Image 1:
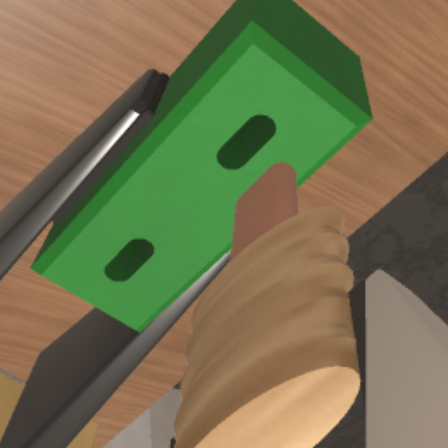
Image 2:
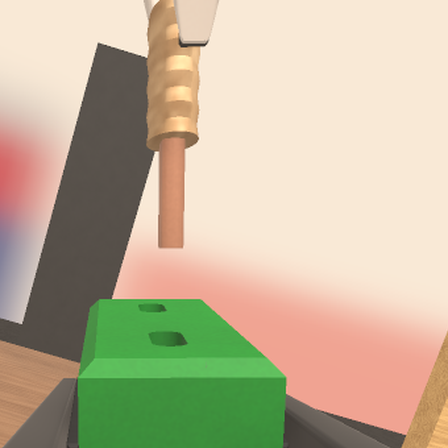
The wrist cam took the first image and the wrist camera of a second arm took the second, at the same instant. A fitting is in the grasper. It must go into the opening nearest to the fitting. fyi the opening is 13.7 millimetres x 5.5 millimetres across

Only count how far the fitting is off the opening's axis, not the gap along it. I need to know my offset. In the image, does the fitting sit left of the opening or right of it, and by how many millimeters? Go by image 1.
Right of it, 4.1 mm
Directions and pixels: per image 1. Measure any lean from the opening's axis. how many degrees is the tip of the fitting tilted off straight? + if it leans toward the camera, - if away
-2°
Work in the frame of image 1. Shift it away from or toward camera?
Toward
